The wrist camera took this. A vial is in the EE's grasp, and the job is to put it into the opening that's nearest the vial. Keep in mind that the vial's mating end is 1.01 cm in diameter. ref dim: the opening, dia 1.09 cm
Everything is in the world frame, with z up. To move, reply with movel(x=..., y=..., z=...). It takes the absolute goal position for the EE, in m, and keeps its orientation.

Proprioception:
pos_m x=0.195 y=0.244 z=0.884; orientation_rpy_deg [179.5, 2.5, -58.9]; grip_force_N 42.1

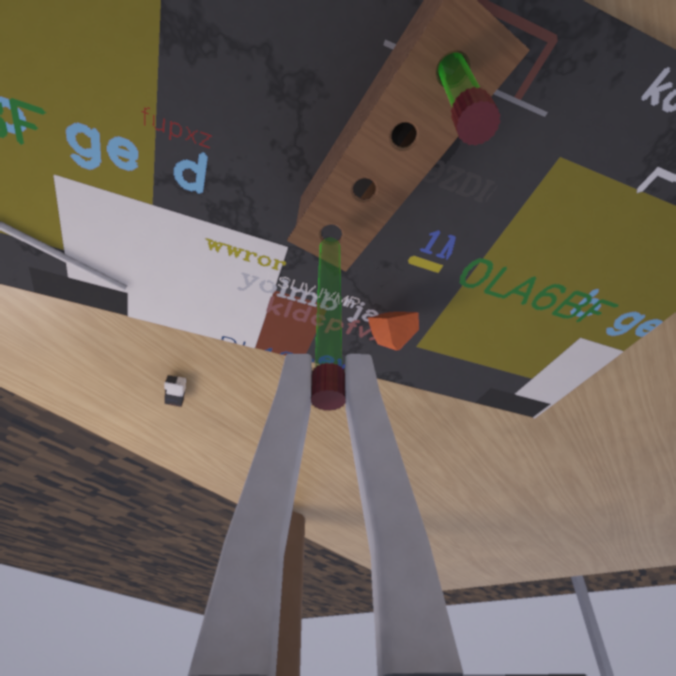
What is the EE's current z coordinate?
0.884
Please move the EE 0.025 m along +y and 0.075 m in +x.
movel(x=0.270, y=0.269, z=0.884)
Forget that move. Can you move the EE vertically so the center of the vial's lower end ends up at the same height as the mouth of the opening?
movel(x=0.195, y=0.244, z=0.875)
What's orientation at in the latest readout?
[179.5, 2.5, -58.9]
